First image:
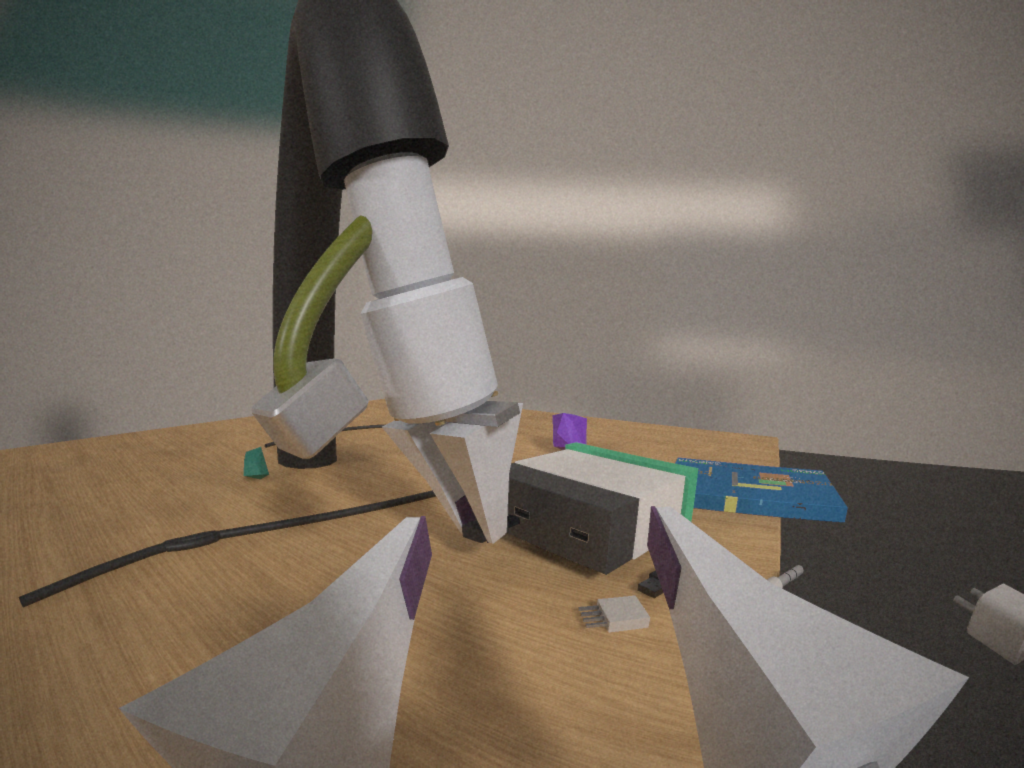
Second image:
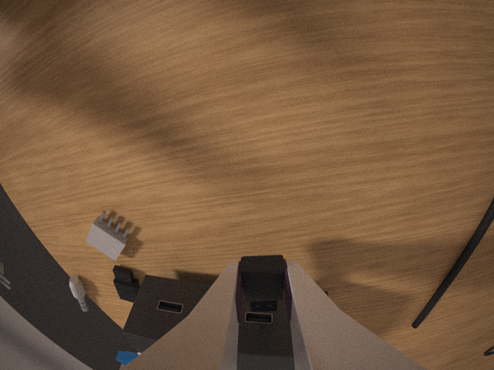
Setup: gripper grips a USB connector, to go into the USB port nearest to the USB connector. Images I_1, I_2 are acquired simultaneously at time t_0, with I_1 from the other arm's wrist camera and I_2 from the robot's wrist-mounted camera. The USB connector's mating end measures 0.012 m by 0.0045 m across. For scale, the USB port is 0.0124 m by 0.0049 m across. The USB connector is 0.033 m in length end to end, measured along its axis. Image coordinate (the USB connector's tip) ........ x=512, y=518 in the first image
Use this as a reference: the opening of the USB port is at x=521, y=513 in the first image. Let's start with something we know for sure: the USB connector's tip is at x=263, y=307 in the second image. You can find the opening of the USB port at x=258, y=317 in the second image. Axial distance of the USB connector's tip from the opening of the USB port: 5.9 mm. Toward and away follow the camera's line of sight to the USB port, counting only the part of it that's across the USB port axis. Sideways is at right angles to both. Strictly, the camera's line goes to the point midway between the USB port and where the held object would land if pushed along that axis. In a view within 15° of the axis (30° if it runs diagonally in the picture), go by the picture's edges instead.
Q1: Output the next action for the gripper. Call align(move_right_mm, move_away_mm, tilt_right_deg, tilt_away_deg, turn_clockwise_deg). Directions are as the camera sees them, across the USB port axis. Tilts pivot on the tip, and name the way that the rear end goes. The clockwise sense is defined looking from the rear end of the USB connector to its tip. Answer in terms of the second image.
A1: align(-2.0, -2.5, 4, 0, 5)
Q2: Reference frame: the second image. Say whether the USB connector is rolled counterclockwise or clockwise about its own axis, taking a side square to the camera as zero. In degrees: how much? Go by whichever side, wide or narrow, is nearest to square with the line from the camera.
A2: 0°
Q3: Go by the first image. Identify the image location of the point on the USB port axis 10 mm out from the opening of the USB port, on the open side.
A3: x=510, y=517
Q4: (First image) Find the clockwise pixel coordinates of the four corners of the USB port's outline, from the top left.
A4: x=514, y=506, x=529, y=512, x=529, y=519, x=514, y=514
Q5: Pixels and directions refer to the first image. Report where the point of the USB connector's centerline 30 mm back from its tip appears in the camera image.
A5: x=476, y=532
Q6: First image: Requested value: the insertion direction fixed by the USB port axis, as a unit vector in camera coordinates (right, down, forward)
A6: [0.72, -0.05, 0.69]
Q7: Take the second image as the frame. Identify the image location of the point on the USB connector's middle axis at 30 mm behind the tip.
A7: x=262, y=268
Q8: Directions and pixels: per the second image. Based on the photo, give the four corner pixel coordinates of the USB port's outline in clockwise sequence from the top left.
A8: x=246, y=312, x=271, y=314, x=271, y=322, x=245, y=321
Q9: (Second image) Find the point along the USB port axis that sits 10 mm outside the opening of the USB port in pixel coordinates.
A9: x=259, y=307
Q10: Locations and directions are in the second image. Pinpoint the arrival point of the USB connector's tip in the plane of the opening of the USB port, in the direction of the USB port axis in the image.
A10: x=263, y=313
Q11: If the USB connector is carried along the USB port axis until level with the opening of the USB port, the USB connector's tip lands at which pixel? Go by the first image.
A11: x=519, y=516
